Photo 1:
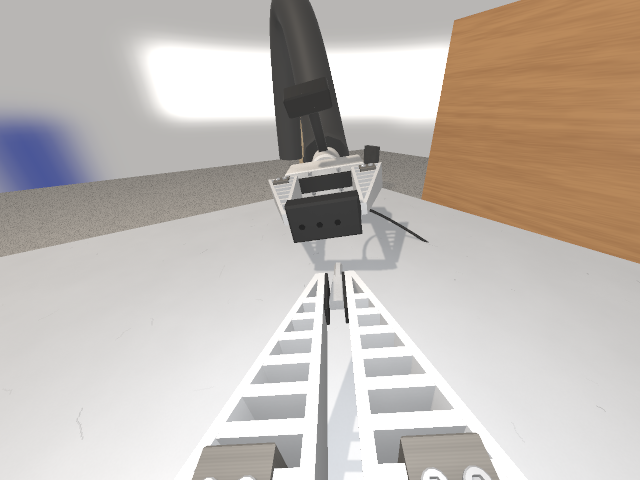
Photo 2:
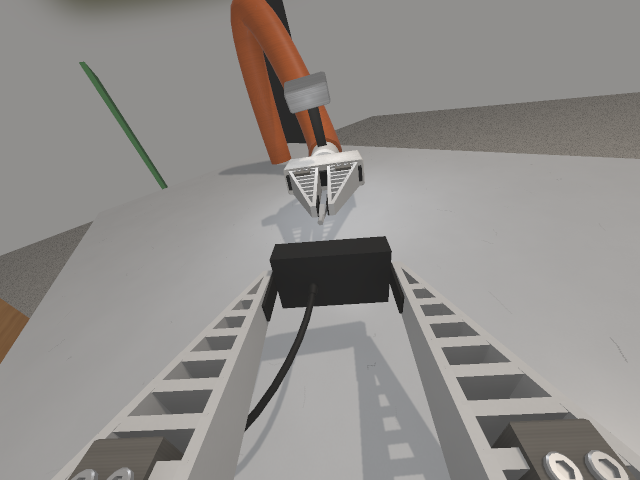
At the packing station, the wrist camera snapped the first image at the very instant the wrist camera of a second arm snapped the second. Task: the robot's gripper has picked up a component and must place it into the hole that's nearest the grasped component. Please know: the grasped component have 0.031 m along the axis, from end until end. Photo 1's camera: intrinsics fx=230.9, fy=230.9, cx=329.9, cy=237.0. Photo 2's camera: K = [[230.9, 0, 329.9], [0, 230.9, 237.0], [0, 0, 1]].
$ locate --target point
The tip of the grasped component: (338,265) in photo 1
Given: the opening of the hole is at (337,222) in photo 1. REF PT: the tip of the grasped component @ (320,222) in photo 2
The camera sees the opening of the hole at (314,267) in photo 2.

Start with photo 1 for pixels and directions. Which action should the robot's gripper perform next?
Tilt the component's tail end 3.7° right, pivoting on its leading end. Turn it 2.9° counterclockwise, as seen from its tail end. Move the component 0.1 cm right and 0.1 cm closer to the camera. Then slide it straight in.
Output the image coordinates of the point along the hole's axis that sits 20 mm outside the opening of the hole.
(338,234)
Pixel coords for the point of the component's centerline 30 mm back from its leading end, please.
(336,303)
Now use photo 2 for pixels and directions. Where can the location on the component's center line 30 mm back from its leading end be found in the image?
(323,207)
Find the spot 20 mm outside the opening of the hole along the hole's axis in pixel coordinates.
(316,248)
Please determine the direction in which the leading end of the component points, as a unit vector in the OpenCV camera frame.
[-0.06, 0.52, -0.85]
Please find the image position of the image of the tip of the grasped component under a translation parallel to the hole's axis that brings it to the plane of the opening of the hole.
(317,267)
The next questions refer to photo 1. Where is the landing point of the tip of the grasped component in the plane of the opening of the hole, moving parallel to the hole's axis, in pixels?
(336,223)
